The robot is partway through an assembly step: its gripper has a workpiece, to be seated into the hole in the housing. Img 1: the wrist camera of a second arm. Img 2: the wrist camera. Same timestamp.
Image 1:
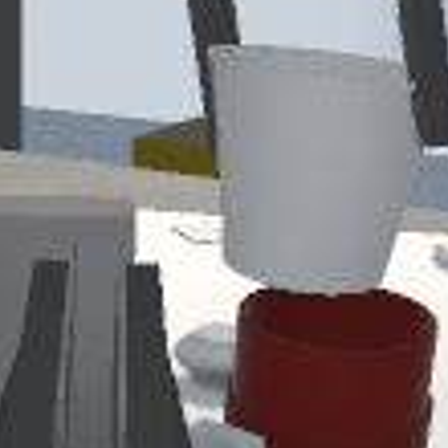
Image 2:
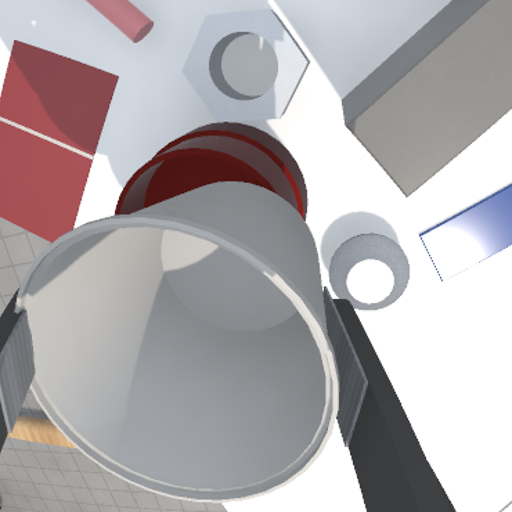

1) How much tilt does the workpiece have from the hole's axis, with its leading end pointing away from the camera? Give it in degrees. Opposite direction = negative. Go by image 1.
0.1
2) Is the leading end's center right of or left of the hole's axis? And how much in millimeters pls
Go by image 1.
left, 12.0 mm
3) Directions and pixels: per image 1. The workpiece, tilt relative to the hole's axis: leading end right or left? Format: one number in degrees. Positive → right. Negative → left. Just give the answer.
-3.3
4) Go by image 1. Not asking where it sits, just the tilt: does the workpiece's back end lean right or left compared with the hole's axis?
right
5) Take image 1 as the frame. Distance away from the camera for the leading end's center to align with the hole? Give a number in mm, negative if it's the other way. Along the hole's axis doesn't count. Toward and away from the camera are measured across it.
-8.3
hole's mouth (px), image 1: (338, 313)
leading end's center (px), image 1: (303, 265)
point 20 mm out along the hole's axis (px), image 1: (344, 248)
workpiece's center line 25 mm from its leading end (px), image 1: (314, 184)
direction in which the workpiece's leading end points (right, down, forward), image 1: [-0.07, 0.96, 0.27]
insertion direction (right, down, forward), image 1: [-0.01, 0.97, 0.25]
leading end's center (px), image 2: (236, 261)
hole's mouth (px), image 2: (198, 240)
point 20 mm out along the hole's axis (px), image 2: (181, 264)
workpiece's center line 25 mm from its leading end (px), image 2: (212, 300)
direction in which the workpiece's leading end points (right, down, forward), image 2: [0.34, -0.40, 0.85]
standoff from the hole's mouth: 11.3 mm
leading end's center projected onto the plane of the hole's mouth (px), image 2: (243, 248)
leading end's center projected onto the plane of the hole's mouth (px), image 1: (300, 300)
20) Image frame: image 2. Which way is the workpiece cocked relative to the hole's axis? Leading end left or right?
right
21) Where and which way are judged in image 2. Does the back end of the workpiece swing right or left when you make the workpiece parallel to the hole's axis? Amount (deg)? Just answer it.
right, 2.9°
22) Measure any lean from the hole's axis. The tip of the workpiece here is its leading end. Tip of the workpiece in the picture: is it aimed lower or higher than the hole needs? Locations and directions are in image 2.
higher
